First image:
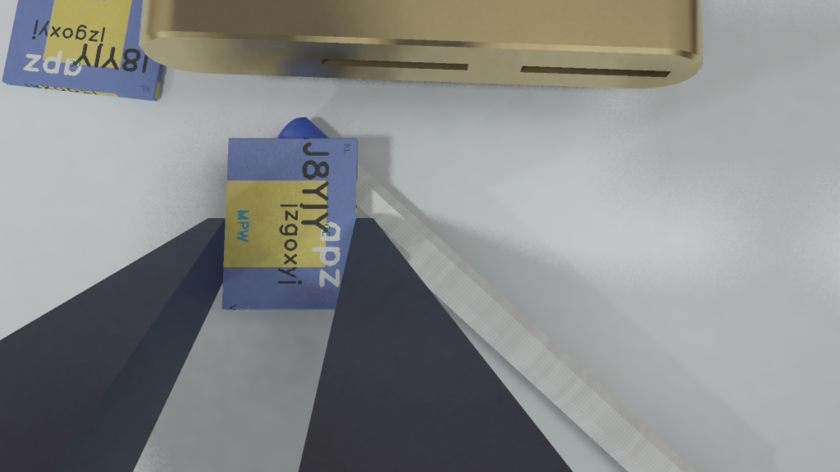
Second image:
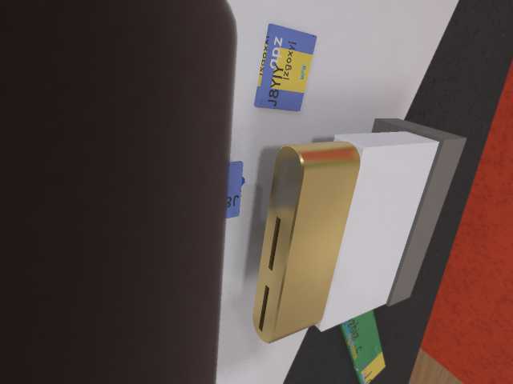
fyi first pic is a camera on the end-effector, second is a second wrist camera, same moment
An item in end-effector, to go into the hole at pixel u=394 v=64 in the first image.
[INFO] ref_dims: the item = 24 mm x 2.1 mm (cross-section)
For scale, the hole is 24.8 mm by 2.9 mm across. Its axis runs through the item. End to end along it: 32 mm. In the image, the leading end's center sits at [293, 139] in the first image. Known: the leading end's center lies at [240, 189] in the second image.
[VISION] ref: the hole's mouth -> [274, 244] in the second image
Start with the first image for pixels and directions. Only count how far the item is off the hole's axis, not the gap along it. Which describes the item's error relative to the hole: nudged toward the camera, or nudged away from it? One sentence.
It's nudged away from the camera.
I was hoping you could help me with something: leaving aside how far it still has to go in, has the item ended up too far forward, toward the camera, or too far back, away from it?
back
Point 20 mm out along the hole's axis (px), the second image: [231, 254]
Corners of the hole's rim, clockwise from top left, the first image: [319, 58], [468, 64], [467, 70], [321, 65]
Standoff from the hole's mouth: 9.1 mm
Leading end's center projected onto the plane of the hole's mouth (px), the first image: [296, 92]
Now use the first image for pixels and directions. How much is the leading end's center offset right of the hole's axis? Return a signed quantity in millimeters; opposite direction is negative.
-17.0
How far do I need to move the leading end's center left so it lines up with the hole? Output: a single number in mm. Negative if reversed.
-17.0
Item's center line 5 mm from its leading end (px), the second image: [229, 190]
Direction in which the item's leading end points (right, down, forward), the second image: [0.84, -0.15, 0.52]
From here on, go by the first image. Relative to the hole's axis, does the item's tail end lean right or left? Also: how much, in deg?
2 deg right
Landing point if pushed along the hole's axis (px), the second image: [258, 186]
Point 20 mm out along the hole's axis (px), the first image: [389, 180]
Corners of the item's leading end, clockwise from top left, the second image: [240, 160], [243, 162], [239, 216], [236, 213]
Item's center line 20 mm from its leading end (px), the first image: [291, 244]
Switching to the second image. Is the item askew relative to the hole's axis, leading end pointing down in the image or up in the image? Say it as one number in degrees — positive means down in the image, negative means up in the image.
-2
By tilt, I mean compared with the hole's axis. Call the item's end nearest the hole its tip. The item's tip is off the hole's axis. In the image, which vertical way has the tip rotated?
Up
